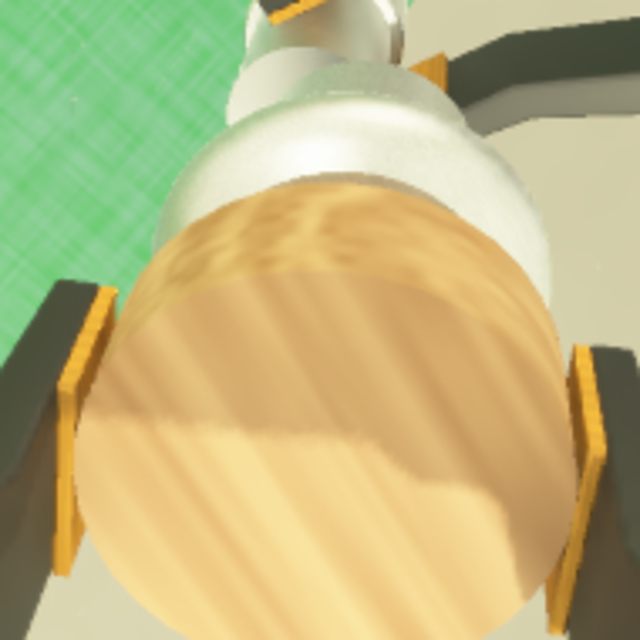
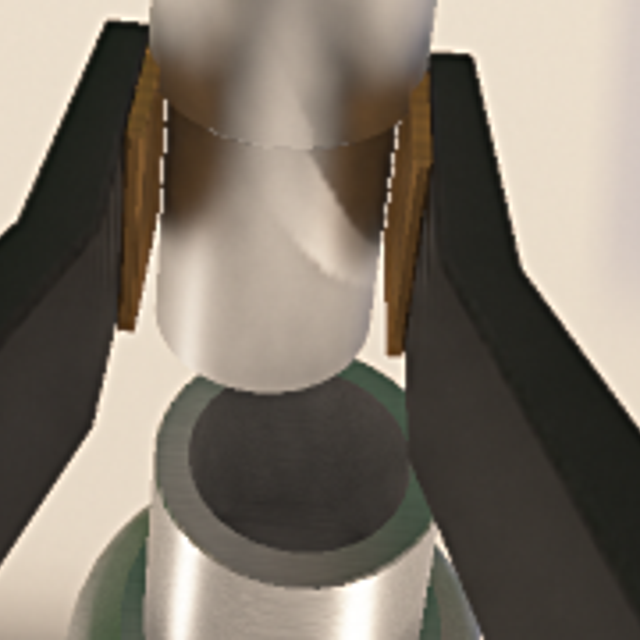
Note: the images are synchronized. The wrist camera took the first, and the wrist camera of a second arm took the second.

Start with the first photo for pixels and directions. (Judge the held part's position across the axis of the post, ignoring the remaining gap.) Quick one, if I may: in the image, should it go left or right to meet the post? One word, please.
left
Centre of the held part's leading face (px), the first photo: x=365, y=160
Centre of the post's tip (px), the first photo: x=305, y=118
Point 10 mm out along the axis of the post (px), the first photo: x=297, y=149
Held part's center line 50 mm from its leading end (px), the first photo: x=338, y=377
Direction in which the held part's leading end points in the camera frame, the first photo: [0.03, -0.39, 0.92]
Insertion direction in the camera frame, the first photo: [0.03, -0.39, 0.92]
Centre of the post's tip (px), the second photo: x=263, y=307
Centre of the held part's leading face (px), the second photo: x=300, y=454
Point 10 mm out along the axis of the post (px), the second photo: x=256, y=379
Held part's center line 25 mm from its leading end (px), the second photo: x=280, y=619
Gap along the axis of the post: 11.4 mm
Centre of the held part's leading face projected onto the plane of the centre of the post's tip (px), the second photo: x=309, y=371
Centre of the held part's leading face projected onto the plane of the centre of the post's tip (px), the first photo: x=370, y=125
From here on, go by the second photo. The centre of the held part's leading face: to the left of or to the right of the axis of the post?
Right
